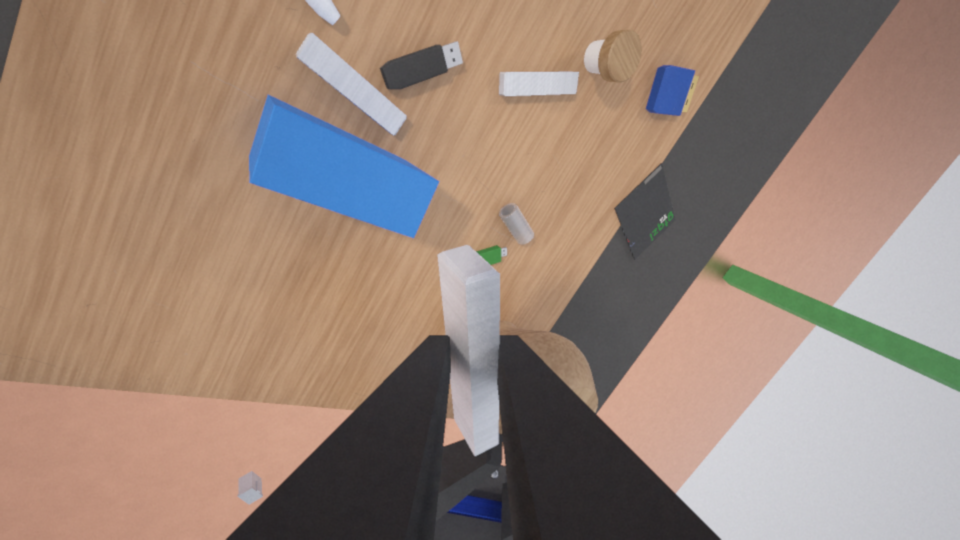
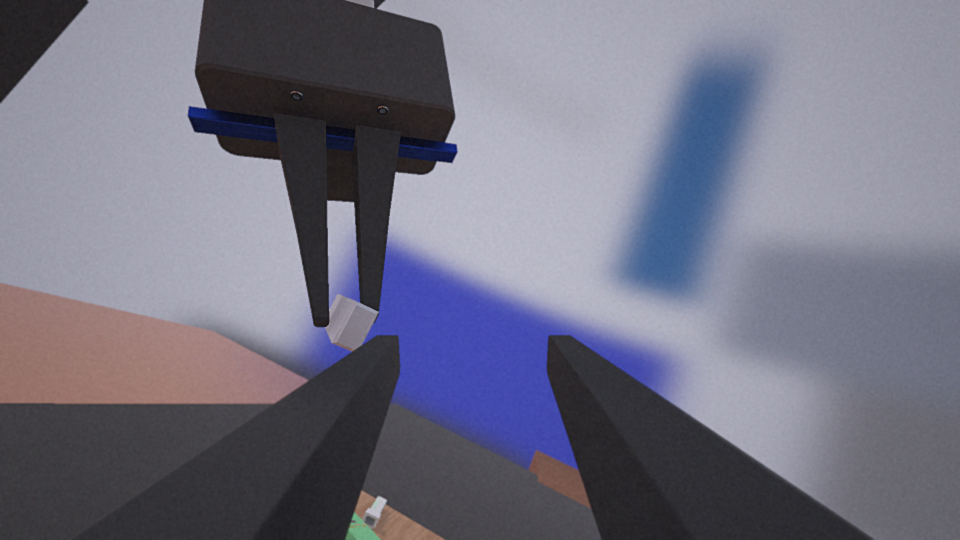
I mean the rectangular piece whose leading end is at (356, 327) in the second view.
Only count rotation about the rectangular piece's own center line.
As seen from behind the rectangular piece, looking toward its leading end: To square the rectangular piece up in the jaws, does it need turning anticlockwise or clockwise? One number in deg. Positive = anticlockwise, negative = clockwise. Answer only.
-27.8

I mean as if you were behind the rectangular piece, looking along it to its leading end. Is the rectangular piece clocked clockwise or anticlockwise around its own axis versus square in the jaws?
Anticlockwise

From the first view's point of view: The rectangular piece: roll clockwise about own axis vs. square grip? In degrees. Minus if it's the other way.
-27.8

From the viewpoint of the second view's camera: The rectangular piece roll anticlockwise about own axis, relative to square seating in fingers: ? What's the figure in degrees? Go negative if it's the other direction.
-27.8
